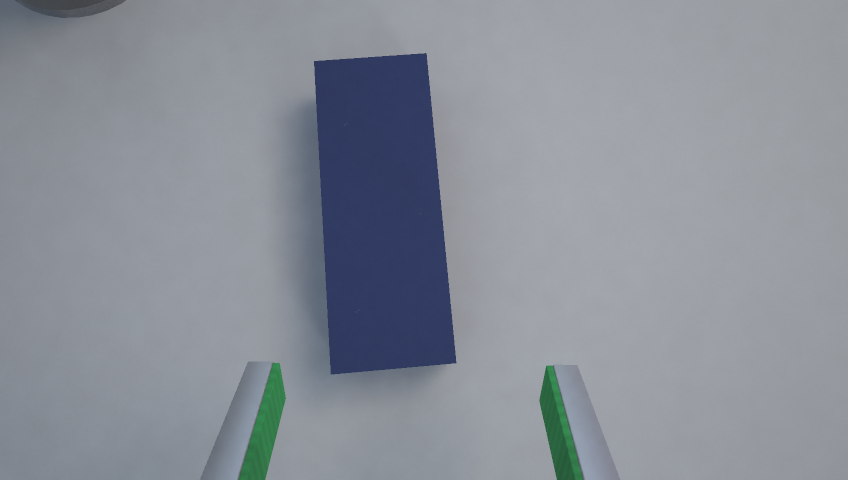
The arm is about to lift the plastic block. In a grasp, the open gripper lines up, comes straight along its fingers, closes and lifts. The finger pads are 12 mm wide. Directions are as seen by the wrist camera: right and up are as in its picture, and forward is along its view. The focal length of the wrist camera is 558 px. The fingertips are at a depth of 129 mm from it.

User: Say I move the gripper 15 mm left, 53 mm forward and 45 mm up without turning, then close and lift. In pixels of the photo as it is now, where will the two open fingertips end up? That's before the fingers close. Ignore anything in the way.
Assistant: (276, 202) and (461, 205)

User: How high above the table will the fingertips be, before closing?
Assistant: 13 mm

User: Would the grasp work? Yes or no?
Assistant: Yes
